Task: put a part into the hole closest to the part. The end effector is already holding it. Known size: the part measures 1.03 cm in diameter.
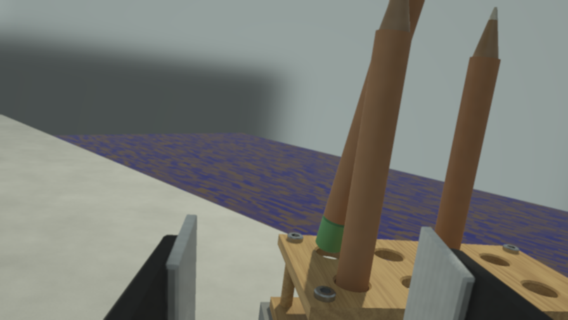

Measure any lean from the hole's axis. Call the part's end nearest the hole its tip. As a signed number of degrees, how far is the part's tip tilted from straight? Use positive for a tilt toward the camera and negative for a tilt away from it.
-5°
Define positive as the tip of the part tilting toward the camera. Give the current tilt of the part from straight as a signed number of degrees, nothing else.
-5
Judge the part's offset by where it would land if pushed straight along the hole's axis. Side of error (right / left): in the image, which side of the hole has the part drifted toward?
Left
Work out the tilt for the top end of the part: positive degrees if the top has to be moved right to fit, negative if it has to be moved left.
-8°
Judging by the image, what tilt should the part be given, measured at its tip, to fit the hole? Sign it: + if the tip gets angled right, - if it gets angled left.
8°
